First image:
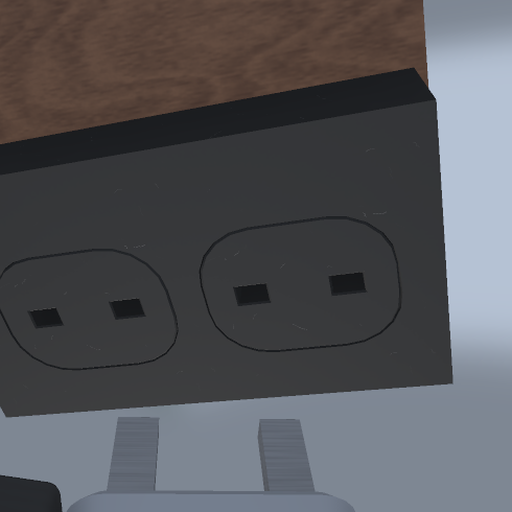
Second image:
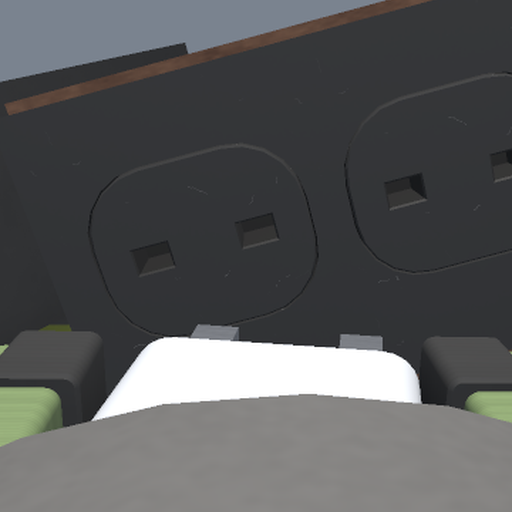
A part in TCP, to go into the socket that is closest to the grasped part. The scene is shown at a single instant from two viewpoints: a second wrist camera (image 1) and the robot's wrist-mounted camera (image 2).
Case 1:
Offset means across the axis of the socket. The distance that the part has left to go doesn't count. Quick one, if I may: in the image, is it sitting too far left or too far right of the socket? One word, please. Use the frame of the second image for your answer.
right

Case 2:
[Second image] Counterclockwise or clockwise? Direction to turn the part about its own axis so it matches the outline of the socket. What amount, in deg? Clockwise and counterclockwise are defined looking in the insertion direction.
16° counterclockwise

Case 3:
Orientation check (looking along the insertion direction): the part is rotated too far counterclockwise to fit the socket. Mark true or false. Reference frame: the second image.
False

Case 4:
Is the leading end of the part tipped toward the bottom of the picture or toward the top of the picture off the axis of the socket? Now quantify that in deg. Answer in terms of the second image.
3° up

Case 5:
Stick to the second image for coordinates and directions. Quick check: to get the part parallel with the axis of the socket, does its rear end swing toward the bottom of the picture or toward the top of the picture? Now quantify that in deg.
3° up

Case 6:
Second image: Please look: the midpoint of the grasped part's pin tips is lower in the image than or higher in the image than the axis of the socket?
lower

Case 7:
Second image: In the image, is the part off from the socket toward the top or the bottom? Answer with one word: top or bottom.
bottom

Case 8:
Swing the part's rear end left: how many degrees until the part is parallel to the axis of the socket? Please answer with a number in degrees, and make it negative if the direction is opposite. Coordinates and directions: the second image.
-9
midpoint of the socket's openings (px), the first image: (299, 289)
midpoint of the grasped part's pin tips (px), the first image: (209, 425)
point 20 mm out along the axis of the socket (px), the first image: (300, 350)
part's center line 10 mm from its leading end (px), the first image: (210, 480)
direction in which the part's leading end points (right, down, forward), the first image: [-0.04, -0.43, 0.90]
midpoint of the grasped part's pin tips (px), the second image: (289, 341)
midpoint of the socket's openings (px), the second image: (205, 245)
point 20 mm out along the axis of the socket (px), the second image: (198, 268)
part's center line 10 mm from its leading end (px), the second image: (282, 367)
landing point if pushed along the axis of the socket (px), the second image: (279, 271)
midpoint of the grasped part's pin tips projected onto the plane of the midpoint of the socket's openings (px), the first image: (234, 263)
